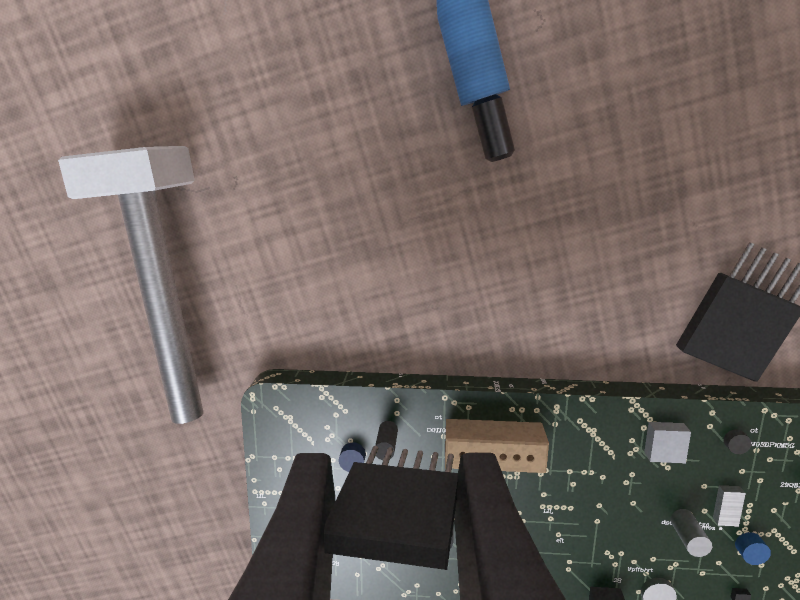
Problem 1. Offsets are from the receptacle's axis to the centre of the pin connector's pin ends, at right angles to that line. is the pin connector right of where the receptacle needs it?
no
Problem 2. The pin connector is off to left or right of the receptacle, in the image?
Left
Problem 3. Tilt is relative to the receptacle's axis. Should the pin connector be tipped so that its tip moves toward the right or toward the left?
Its tip should move toward the left.
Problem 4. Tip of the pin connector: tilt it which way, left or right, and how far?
6.0° to the left
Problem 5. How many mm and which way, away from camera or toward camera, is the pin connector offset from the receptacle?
9 mm toward the camera.
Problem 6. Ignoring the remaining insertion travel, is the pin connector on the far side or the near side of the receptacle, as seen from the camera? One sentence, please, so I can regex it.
It is on the near side.
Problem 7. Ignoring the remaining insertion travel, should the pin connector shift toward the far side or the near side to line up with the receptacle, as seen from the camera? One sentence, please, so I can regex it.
It should shift toward the far side.
